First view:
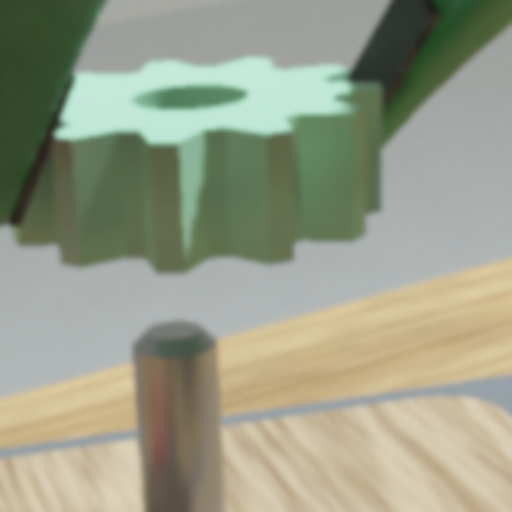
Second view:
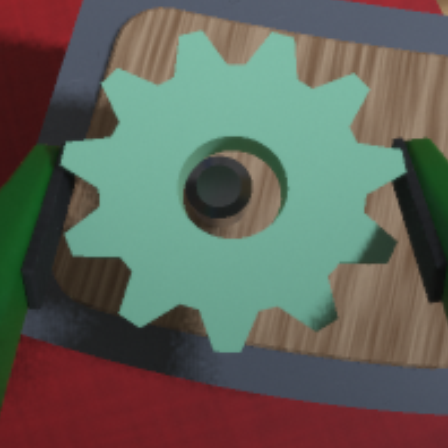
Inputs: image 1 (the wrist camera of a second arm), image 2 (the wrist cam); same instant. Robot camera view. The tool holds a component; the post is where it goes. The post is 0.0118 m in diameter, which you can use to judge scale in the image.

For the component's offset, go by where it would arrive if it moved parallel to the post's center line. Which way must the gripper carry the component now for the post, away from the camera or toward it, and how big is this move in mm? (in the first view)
Away from the camera, 2.0 mm.
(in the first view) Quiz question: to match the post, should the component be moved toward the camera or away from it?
Away from it
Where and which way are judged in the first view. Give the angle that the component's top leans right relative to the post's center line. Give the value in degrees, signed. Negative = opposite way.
1
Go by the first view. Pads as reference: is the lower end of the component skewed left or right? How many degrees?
0 degrees
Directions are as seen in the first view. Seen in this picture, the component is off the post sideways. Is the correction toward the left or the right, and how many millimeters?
Toward the left, 3.6 mm
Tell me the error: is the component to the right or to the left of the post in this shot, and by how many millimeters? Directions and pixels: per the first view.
To the right, 3.6 millimeters
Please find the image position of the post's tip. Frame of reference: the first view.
(174, 329)
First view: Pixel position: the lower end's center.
(194, 219)
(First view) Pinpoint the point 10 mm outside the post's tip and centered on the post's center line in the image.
(169, 258)
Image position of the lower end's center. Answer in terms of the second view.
(232, 196)
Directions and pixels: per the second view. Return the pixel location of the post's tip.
(218, 185)
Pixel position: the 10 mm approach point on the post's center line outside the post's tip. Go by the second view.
(217, 179)
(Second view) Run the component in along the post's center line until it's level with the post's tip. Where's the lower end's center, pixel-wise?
(232, 204)
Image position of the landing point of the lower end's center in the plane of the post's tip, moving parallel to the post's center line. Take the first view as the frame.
(200, 333)
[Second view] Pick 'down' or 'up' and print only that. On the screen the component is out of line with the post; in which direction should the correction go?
up
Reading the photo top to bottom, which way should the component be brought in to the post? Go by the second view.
Toward the top
